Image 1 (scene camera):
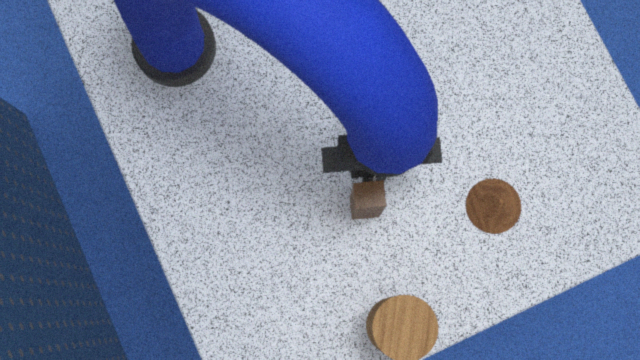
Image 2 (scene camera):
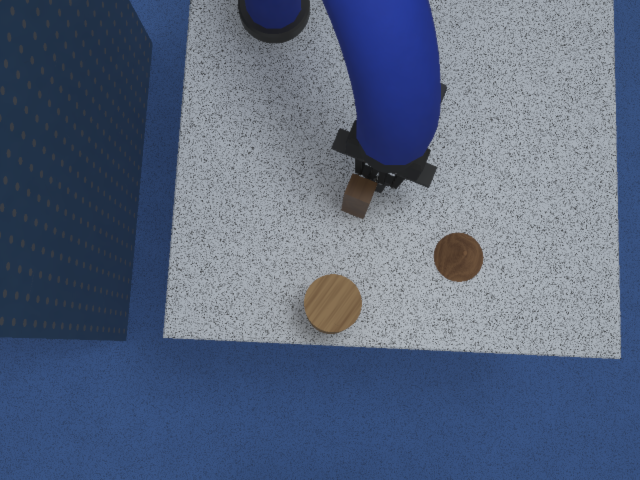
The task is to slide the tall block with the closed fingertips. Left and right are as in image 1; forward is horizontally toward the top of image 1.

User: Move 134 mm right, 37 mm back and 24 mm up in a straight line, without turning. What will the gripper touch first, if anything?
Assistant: The tall block
